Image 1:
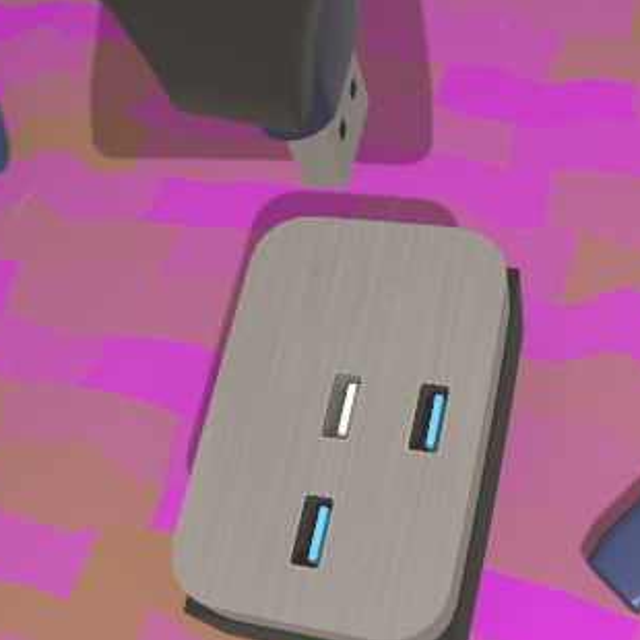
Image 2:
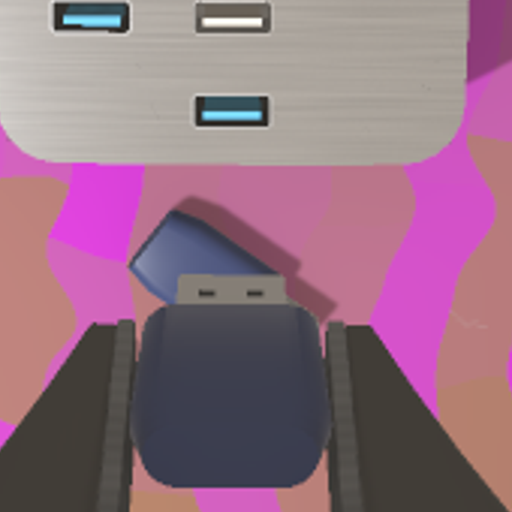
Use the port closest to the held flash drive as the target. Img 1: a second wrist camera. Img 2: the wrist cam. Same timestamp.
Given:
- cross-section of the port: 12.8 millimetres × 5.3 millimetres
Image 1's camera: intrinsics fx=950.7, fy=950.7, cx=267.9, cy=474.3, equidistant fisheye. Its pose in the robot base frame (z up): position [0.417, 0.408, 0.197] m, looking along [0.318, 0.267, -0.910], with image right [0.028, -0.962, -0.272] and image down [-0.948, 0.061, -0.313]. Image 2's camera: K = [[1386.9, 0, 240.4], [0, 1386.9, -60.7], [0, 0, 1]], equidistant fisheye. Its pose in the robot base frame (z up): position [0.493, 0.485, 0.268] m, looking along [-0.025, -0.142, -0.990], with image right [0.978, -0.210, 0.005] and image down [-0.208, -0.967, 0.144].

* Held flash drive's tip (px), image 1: (338, 142)
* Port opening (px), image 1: (429, 417)
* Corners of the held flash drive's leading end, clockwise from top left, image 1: (329, 98), (370, 99), (347, 190), (305, 188)
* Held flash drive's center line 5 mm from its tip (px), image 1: (327, 112)
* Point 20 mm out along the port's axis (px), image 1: (414, 370)
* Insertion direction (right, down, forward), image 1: [0.27, 0.31, 0.91]
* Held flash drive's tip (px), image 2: (231, 292)
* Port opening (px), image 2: (232, 111)
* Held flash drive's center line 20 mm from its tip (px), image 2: (230, 367)
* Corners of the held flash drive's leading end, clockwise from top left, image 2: (178, 273), (283, 274), (283, 310), (178, 309)
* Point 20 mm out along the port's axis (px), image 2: (231, 145)
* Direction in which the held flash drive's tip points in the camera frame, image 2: [0.00, -0.14, 0.99]
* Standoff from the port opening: 77.8 mm
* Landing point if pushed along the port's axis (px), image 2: (231, 112)
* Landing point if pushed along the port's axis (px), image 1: (430, 418)
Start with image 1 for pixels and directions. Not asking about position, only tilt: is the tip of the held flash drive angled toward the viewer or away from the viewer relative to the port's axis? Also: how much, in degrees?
0.0°
